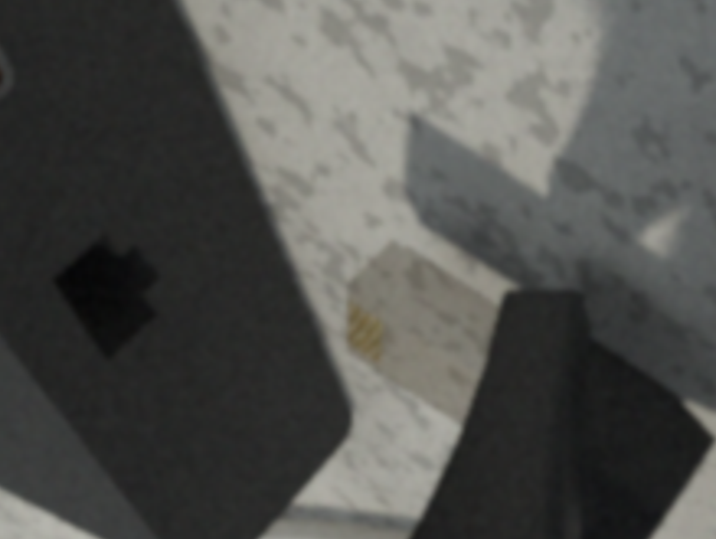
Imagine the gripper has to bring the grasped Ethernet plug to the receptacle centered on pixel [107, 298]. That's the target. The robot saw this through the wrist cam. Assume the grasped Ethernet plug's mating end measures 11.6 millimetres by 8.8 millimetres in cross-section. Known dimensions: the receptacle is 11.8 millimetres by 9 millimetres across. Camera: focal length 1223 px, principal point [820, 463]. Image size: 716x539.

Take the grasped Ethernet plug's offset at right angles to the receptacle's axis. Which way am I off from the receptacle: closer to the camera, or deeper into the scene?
Deeper into the scene.

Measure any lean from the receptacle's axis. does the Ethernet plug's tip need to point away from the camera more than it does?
yes

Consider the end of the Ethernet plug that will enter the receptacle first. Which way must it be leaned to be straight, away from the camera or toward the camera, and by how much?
Away from the camera, 15.0°

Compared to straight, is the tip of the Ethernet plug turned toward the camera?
Yes

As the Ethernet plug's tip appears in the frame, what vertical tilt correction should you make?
Tip tilted down

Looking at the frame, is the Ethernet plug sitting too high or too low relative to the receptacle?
Too high

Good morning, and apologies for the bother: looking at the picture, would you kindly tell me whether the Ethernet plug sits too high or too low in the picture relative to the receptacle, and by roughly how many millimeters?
Too high, by 10 mm

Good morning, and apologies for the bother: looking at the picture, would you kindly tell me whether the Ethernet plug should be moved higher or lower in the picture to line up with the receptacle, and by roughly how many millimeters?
Lower, by 10 mm
